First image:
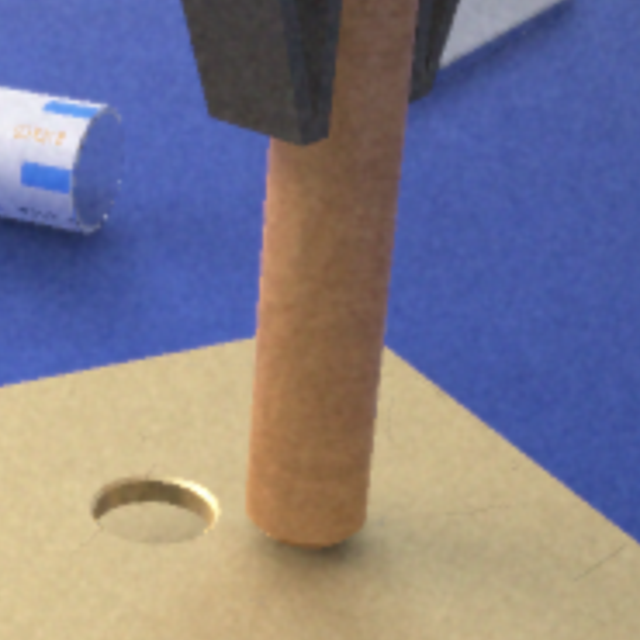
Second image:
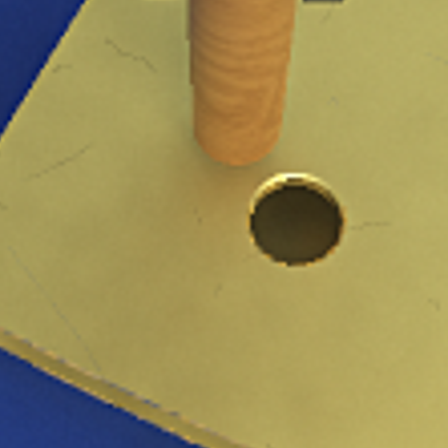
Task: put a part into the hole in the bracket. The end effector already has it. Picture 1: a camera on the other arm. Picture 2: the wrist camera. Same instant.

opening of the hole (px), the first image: (154, 508)
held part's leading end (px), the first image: (304, 524)
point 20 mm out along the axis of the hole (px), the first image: (160, 335)
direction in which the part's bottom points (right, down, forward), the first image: [0.00, 0.90, 0.43]
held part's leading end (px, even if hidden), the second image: (236, 129)
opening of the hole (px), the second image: (296, 219)
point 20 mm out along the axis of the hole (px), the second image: (309, 158)
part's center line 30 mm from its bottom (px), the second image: (241, 13)
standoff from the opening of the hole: 0.02 cm
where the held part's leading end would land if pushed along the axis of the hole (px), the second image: (236, 130)
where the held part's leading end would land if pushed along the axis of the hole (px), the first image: (304, 525)
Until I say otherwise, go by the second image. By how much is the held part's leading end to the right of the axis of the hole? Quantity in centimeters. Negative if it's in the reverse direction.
-0.94
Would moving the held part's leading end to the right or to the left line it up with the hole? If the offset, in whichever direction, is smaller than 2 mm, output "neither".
right
